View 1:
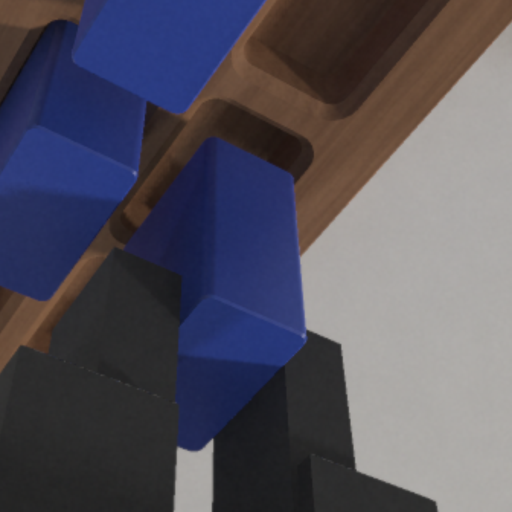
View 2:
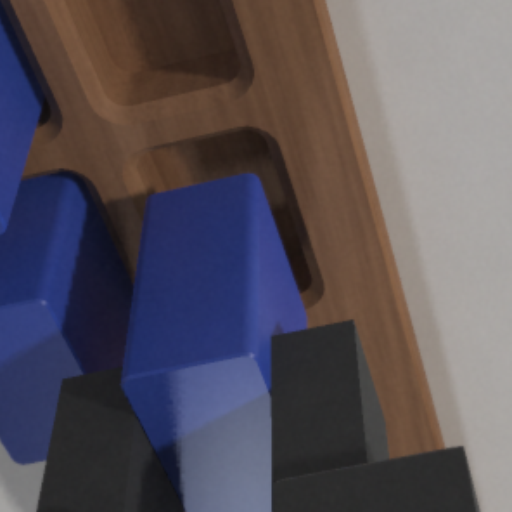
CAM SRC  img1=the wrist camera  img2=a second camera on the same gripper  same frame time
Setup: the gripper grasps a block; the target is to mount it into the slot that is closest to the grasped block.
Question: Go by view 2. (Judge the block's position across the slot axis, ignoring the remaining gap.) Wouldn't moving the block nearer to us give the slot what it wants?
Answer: Yes
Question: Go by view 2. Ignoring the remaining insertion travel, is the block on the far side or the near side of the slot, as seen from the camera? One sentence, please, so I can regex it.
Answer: It is on the far side.
